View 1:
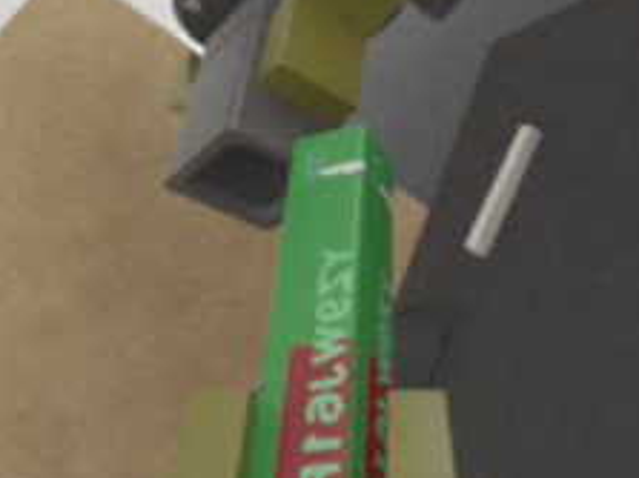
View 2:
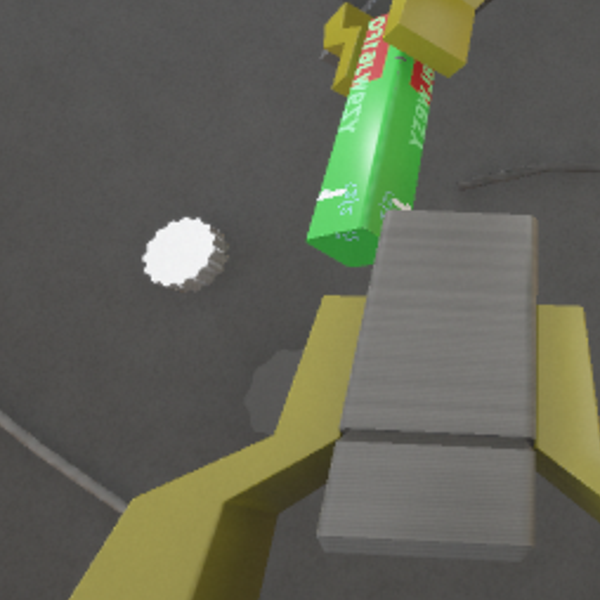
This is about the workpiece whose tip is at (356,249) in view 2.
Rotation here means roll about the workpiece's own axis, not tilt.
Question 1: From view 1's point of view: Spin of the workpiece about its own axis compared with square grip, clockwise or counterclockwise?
counterclockwise
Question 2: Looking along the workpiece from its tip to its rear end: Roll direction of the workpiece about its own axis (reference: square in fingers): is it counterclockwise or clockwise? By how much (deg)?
clockwise, 22°
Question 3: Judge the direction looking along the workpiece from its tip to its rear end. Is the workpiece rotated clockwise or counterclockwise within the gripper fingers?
clockwise
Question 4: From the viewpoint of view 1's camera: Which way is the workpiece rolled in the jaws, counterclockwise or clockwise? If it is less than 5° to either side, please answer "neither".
counterclockwise
